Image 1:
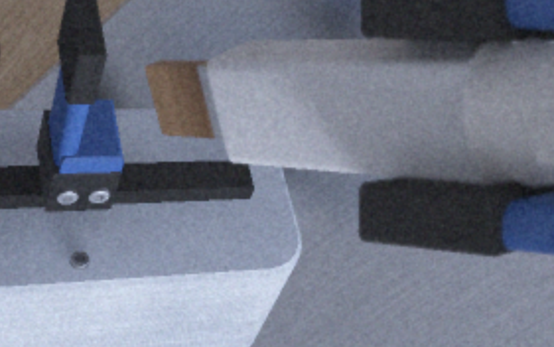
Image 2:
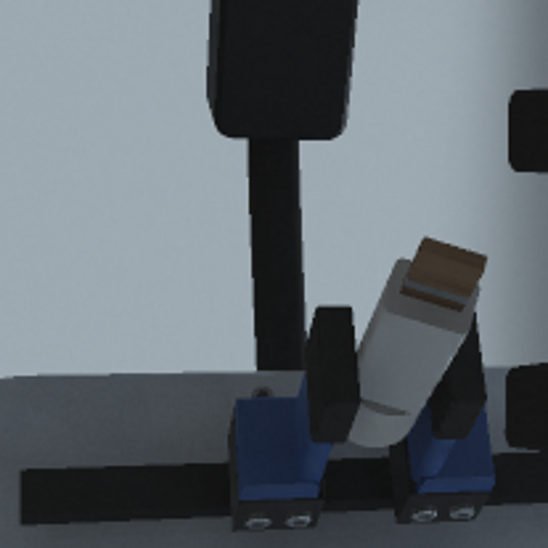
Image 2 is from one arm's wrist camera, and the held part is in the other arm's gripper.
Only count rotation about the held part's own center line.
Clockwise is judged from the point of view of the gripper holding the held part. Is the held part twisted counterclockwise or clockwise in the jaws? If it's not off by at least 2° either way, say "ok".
counterclockwise

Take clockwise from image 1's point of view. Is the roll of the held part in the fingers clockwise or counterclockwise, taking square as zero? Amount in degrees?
counterclockwise, 19°

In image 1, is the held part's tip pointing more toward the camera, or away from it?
away
